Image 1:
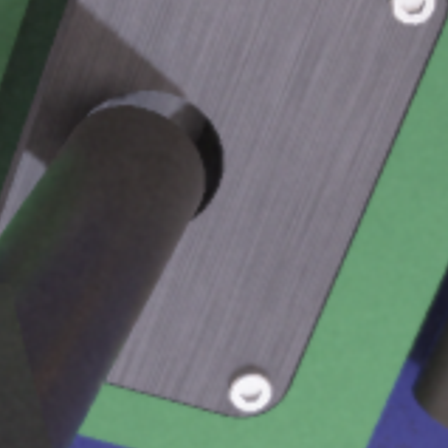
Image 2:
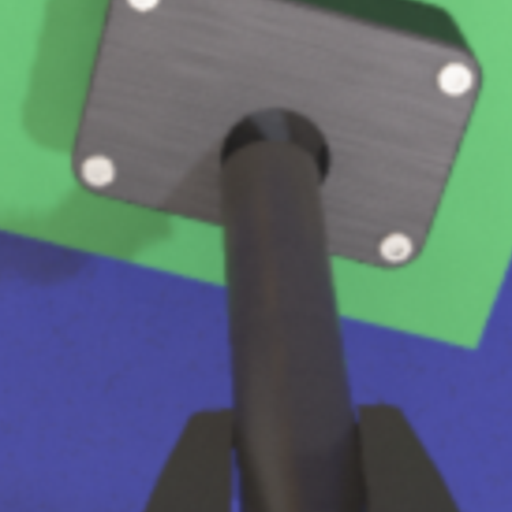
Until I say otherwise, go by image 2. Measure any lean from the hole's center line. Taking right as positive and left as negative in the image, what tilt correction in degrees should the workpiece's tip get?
4°

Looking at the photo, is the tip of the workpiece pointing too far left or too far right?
It's pointing too far left.

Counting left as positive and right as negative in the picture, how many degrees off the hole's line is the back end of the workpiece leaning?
-4°

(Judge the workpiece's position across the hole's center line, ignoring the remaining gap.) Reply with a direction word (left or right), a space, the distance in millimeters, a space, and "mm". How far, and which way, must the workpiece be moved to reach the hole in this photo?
right 1.1 mm

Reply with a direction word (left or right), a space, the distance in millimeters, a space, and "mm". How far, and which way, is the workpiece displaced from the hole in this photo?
left 1.1 mm

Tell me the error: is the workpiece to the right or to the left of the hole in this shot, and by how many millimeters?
To the left, 1.1 millimeters

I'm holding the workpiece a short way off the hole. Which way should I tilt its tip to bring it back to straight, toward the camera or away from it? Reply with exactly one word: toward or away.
away

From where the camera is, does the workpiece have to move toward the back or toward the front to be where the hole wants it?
front
